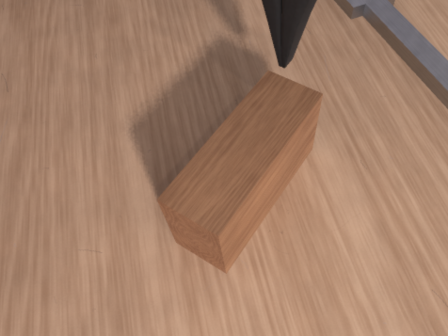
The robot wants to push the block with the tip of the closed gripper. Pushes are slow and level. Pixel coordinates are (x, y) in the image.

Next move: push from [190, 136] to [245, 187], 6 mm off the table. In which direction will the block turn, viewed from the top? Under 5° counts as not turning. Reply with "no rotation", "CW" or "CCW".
no rotation
